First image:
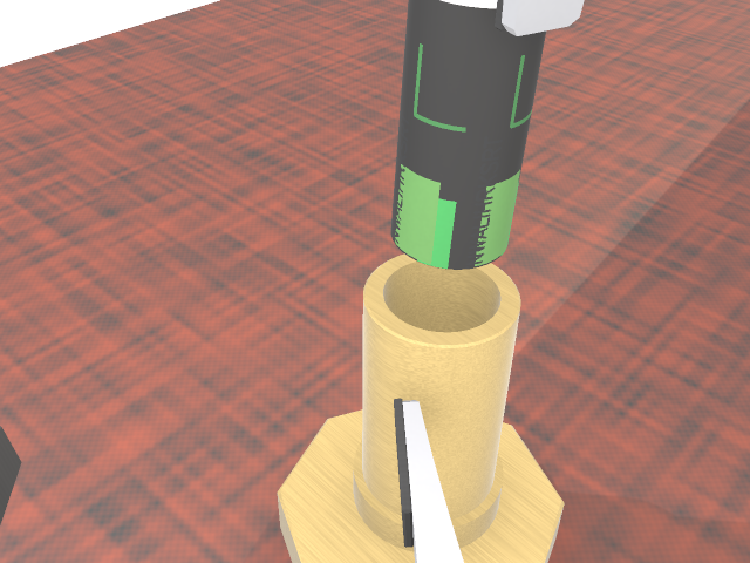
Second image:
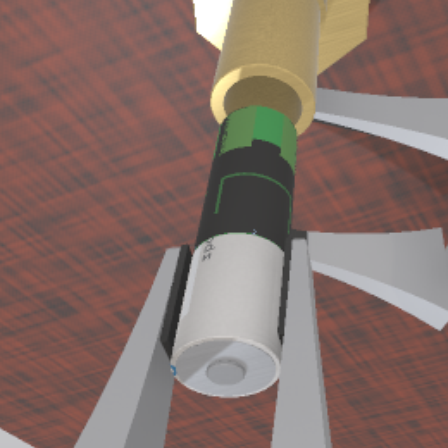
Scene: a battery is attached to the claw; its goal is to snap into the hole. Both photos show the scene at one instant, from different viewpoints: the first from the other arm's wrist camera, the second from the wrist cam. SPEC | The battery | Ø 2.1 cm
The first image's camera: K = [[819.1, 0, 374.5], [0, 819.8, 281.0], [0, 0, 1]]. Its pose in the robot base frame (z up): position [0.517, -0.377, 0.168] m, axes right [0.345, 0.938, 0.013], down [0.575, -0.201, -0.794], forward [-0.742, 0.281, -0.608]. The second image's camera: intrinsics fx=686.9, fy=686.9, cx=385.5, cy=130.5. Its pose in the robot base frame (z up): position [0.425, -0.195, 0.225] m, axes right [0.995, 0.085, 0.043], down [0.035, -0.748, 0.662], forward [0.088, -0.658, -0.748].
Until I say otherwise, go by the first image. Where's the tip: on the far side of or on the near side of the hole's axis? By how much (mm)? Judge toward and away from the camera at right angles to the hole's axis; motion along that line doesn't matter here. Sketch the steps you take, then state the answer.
The first image: tip at (449, 236), hole at (441, 293)
The second image: tip at (258, 136), hole at (263, 107)
Let g be the gap along the axis, d the offset away from the first image's camera, and s the offset to the right in the first image
s ≈ 0.5 mm
In the first image it looks 10.3 mm out along the axis: 0.79 g + 0.62 d = 10.3
In the second image it looks -0.1 mm across the axis (right is positive): -0.95 d + 0.32 s = -0.1
Solving: g = 12.8 mm, d = 0.3 mm
Final answer: 0.3 mm to the far side
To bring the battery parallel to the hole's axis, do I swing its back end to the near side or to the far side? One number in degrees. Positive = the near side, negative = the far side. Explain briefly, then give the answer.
If it were straight, the battery would be seen about 56° from end-on
It's seen about 56° from end-on
Its back end leans 56 - 56 = 0°
Final answer: 0
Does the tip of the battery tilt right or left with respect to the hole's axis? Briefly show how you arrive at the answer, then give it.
Tip at (449, 236)
30 mm back along its center line: (469, 78)
If it were straight, that would be at (461, 78)
The difference has a component of 7.3 px right
At about 6.39 px/mm, that's 7.3 / 6.39 = 1.1 mm
Its back end leans asin(1.1 / 30) = 2° that way, so its tip points left
Final answer: Left
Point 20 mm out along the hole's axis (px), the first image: (449, 203)
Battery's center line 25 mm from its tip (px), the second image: (249, 202)
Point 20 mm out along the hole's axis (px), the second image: (256, 155)
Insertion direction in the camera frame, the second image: [-0.04, -0.66, 0.75]
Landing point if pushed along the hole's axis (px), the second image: (262, 105)
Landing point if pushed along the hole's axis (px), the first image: (444, 293)
